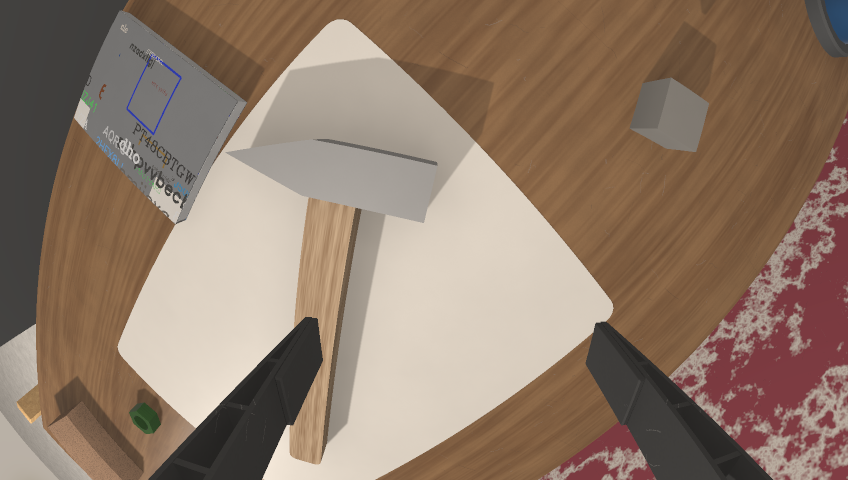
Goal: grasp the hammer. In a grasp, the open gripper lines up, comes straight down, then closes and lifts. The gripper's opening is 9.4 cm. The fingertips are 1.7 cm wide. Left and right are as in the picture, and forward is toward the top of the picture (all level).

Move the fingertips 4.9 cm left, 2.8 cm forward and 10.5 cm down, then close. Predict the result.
It's held firmly, and lifts cleanly.

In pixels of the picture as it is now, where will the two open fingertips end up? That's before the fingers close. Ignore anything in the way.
(291, 203) and (445, 205)

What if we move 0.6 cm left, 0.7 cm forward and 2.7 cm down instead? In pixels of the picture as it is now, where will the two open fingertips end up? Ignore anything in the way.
(324, 288) and (555, 294)

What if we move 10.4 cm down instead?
(370, 248) and (524, 252)
